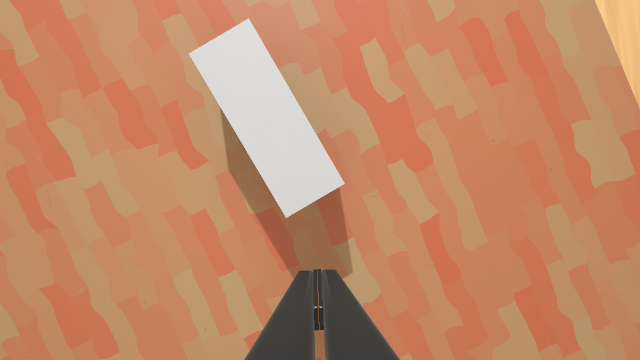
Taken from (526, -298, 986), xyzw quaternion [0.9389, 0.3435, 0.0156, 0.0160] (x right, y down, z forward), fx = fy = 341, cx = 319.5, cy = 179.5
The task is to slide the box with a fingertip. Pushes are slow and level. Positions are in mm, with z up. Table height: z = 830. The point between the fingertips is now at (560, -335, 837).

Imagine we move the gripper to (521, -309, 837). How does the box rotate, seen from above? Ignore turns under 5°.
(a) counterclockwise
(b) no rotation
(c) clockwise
b

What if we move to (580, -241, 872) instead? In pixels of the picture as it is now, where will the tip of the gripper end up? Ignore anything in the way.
(544, 139)

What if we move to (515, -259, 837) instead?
(352, 81)
